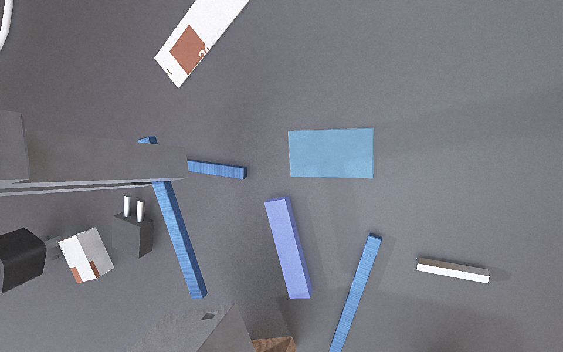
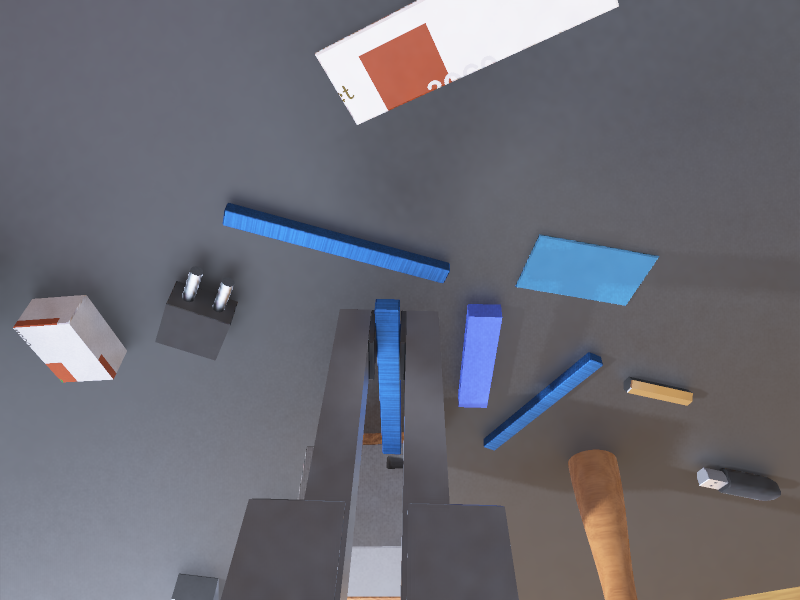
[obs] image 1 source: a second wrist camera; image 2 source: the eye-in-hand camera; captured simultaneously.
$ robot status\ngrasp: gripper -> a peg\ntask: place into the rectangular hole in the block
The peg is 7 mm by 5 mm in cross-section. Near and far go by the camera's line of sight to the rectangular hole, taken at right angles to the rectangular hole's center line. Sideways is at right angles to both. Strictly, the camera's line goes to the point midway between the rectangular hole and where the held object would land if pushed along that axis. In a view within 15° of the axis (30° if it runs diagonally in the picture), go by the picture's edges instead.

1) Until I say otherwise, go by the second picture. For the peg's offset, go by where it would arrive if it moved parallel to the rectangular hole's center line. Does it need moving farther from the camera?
Yes.
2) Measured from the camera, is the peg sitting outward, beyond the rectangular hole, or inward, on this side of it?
Inward
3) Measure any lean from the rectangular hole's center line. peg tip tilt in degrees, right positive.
-7
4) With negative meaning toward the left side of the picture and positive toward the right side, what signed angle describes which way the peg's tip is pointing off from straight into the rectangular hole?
-7°
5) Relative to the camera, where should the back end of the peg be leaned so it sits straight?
Away from the camera
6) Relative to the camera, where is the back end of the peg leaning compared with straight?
Toward the camera
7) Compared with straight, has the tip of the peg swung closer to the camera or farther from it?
farther
